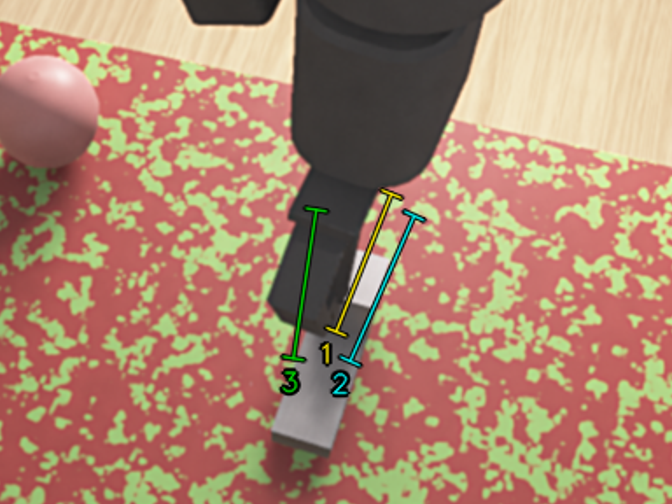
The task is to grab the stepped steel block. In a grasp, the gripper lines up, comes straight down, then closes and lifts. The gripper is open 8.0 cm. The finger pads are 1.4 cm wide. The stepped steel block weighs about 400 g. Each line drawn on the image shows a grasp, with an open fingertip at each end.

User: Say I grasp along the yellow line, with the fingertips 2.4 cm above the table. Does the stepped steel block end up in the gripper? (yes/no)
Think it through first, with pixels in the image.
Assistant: Open fingertips: (336, 331) and (391, 194)
Way in: clear.
The fingers overlap it by 1.7 cm from their tips.
Width at the pads: 2.5 cm
Once gripped, the pads press on it head-on.
Weight: about 400 g
Center of mass: (336, 335), 1.8 cm horizontally from the middle of where it's gripped
The pads can hold that.
Answer: yes
